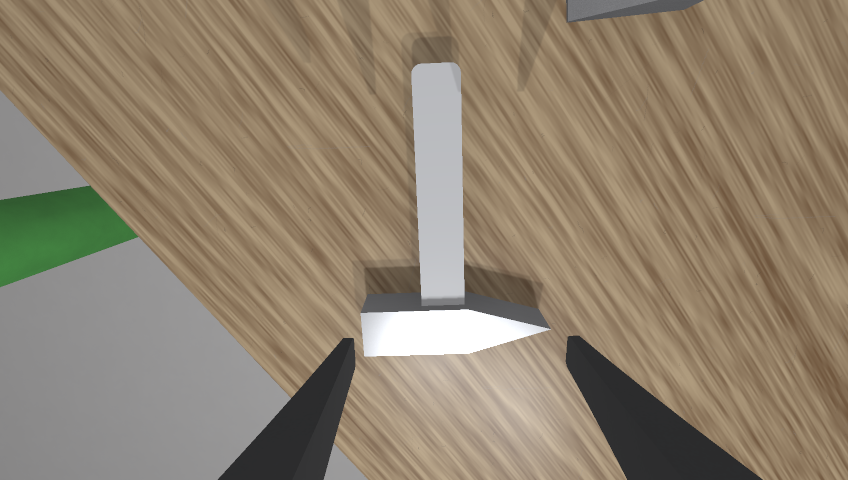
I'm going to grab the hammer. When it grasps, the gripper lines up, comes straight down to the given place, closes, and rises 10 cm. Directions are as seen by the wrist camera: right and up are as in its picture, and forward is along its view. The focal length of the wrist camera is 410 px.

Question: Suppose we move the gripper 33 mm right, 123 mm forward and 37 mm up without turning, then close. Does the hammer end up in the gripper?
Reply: No
